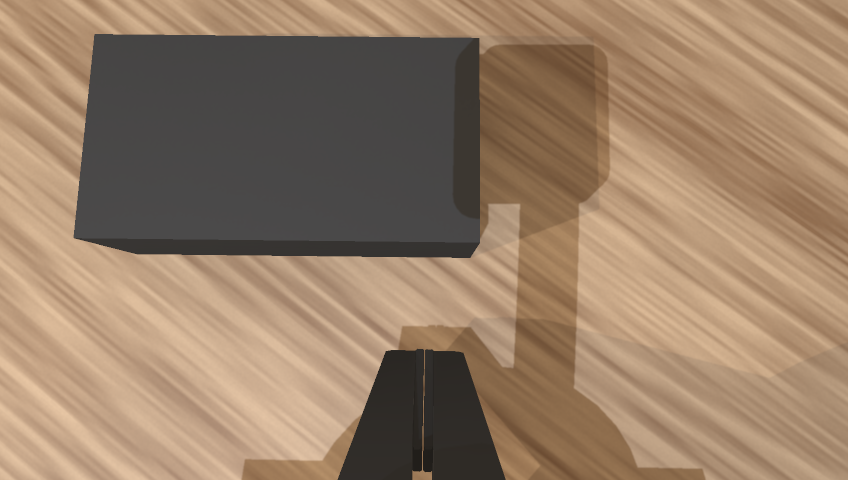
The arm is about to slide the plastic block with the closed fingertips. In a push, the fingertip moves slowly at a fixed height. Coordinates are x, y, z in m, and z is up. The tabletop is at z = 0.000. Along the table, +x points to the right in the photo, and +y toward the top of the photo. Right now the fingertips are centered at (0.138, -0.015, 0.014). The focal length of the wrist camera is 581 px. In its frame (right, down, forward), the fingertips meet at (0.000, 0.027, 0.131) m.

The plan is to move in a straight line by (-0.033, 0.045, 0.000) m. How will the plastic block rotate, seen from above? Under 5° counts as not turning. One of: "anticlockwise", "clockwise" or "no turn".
no turn

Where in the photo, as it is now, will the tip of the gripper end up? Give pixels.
(285, 167)

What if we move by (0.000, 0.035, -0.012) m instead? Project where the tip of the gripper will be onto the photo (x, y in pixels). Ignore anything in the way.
(424, 216)

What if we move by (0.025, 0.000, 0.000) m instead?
(533, 360)
